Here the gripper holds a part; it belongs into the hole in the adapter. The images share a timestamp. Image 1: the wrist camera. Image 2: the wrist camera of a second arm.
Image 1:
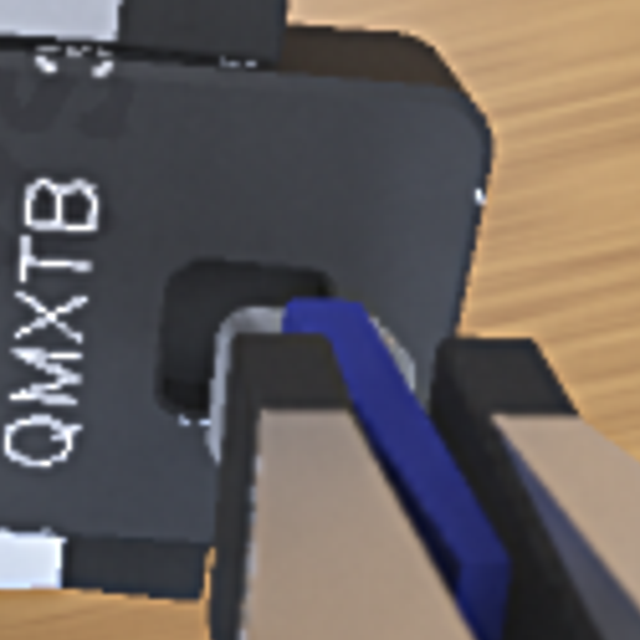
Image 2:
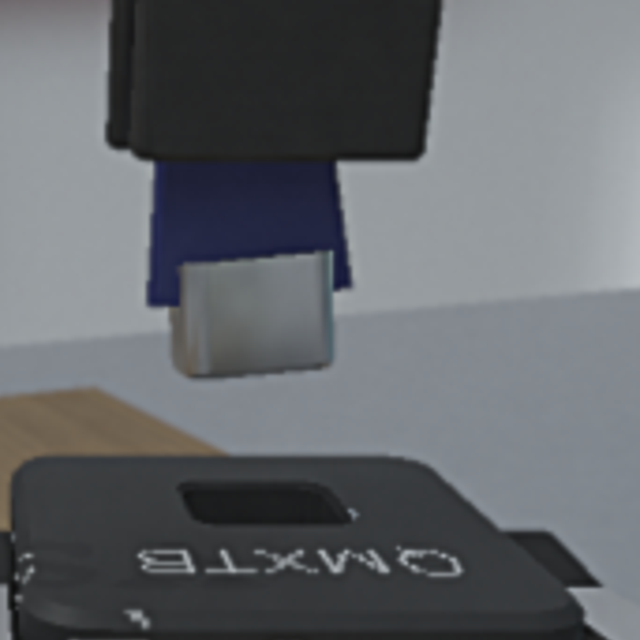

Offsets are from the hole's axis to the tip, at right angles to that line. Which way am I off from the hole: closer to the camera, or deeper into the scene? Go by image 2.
Deeper into the scene.
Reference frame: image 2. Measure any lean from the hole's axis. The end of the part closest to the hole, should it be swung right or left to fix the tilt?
It should be swung left.
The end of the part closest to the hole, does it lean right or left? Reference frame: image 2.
It leans right.
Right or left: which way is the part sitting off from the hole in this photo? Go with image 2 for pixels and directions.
left
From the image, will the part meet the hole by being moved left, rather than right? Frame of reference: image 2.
No
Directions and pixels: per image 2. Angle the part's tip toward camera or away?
away
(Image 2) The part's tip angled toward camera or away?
toward
